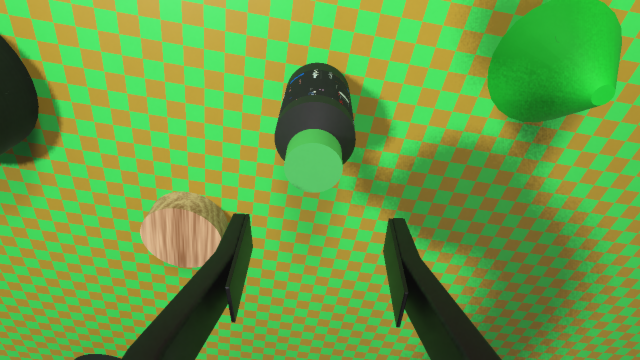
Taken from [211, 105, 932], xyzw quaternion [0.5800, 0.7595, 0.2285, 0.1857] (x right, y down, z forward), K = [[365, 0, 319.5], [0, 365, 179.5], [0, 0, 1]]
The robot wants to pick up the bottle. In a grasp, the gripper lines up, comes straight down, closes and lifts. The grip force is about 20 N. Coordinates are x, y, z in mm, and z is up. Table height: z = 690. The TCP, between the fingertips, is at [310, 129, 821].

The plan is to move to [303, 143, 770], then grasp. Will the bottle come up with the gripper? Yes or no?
No
